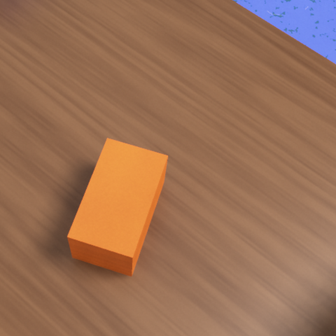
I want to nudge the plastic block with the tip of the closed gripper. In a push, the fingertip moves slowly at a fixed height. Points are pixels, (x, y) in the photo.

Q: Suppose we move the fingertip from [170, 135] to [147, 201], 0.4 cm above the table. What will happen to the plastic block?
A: It slides, and turns clockwise by about 15° (seen from above).
